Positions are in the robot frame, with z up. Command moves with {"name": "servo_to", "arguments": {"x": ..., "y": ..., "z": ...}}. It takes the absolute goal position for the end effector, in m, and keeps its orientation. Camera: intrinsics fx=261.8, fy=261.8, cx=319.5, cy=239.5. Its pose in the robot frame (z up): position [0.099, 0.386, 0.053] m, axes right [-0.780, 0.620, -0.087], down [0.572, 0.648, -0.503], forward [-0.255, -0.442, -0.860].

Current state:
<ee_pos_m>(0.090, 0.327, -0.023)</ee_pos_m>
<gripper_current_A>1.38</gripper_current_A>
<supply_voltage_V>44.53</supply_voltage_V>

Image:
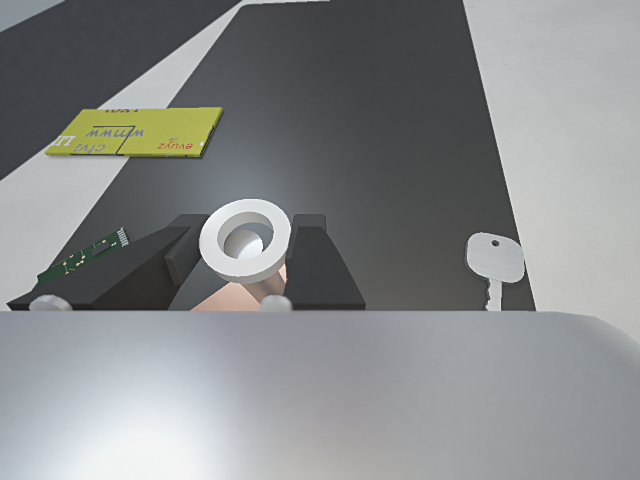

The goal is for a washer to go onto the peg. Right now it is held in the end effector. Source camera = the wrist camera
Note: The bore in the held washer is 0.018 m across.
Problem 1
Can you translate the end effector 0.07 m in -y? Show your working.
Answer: Now at (0.090, 0.327, -0.023)
Move by (0.000, -0.070, 0.000)
x: 0.090 + 0.000 = 0.090
y: 0.327 - 0.070 = 0.257
z: -0.023 + 0.000 = -0.023
Final answer: {"name": "servo_to", "arguments": {"x": 0.090, "y": 0.257, "z": -0.023}}
